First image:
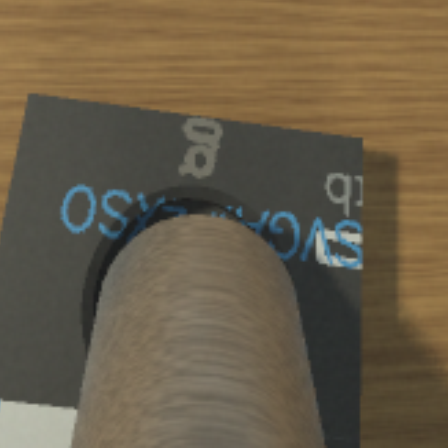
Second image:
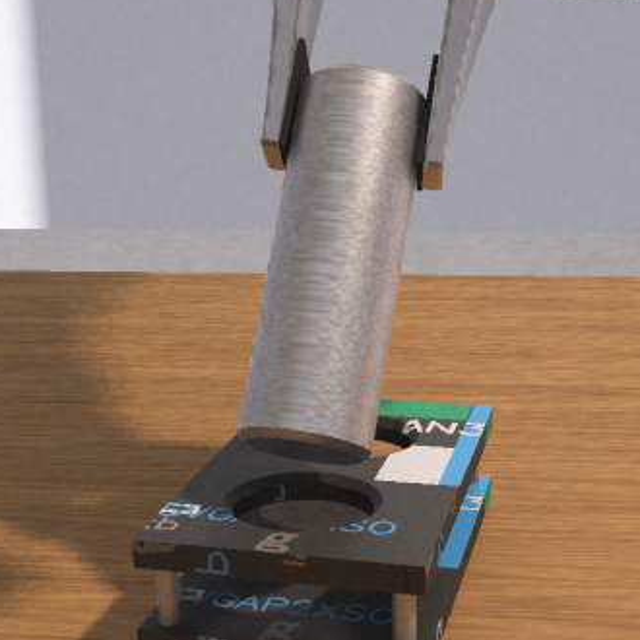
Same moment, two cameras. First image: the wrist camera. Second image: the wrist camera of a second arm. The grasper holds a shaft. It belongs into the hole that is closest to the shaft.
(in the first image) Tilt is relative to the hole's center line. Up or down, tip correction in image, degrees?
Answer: Down 30°
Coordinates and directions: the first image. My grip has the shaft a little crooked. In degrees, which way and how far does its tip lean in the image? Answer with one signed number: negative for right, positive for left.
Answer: -6°
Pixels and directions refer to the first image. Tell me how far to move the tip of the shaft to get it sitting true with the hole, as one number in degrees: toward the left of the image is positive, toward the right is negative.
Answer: 6°
